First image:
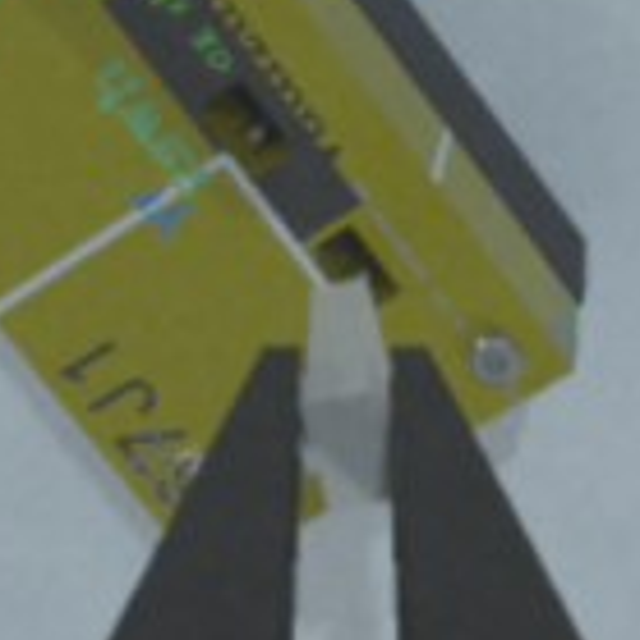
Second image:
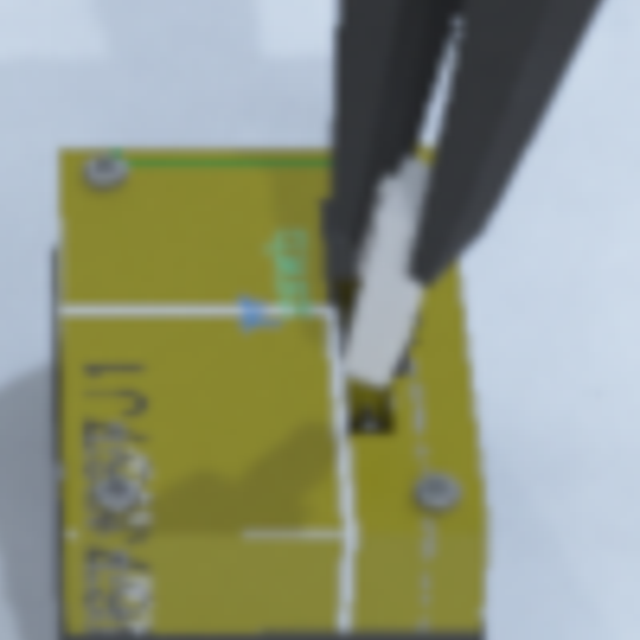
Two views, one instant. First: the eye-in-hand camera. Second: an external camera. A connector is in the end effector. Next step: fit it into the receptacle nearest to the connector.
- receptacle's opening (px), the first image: (353, 272)
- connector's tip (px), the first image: (348, 321)
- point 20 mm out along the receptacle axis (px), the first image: (321, 365)
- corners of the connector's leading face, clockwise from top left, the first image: (311, 288), (365, 276), (385, 354), (332, 366)
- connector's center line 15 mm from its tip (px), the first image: (349, 393)
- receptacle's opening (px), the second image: (369, 407)
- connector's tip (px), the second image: (373, 358)
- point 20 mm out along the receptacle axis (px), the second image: (378, 272)
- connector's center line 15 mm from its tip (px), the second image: (399, 261)
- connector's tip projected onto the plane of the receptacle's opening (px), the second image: (370, 416)
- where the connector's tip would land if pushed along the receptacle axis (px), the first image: (361, 283)
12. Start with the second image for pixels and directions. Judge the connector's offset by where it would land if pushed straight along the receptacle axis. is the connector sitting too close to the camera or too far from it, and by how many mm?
too close to the camera, 1.4 mm
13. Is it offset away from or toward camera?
Toward
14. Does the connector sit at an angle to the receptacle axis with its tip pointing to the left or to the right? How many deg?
8° left
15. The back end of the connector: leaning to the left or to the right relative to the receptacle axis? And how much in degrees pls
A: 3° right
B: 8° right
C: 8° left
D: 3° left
B
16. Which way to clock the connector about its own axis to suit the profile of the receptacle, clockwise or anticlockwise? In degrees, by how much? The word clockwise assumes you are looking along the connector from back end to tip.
23° anticlockwise
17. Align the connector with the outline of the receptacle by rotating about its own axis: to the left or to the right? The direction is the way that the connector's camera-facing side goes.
right
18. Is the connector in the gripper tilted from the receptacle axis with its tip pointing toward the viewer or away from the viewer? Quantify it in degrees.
3° away
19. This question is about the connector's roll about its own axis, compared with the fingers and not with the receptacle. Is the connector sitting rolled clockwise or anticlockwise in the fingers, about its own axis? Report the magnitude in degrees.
14° anticlockwise
